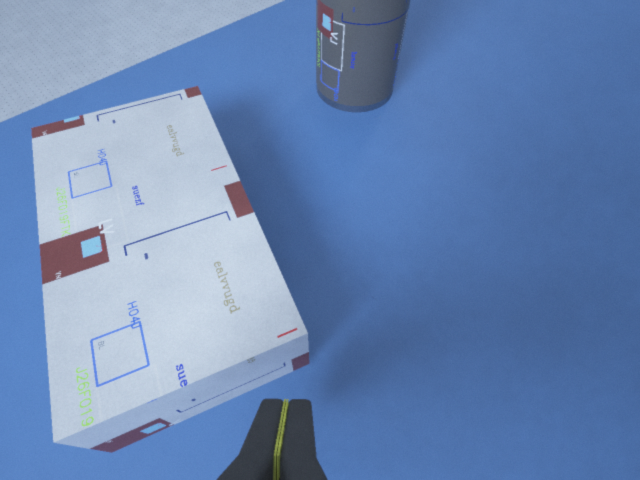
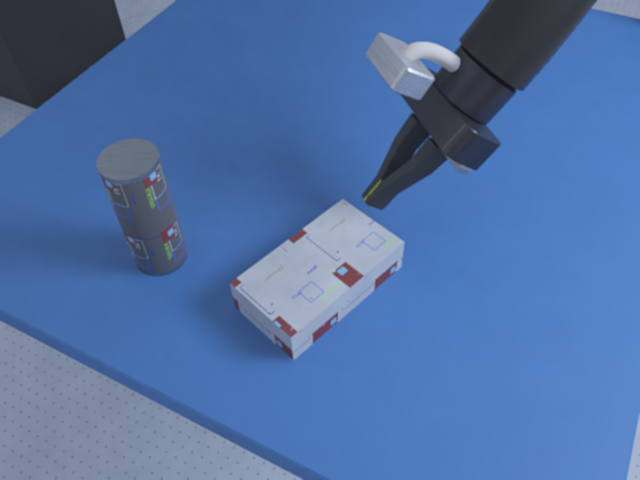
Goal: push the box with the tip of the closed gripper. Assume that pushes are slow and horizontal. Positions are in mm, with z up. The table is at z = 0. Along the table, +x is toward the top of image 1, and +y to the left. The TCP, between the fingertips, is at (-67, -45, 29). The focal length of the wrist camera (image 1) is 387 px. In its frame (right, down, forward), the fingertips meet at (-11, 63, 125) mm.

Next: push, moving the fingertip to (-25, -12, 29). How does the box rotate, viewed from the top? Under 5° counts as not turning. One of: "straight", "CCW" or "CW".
straight

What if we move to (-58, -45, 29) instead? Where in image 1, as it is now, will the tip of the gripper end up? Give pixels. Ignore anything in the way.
(287, 403)
